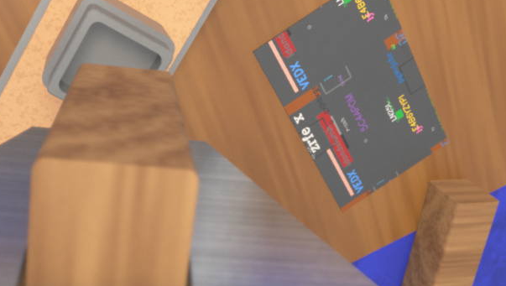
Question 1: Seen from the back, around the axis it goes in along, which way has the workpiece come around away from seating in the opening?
Counterclockwise
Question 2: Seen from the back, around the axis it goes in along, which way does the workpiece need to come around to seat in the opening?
Clockwise
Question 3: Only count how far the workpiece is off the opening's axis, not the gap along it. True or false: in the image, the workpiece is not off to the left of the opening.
True
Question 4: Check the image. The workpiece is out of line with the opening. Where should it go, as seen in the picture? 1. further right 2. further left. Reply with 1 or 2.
2
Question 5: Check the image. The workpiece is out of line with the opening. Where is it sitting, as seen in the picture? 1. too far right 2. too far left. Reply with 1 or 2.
1
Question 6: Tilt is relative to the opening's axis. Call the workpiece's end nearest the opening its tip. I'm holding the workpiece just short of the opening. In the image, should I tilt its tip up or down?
Up
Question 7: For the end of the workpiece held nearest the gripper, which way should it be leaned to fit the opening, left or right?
right
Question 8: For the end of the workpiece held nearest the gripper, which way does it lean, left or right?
left
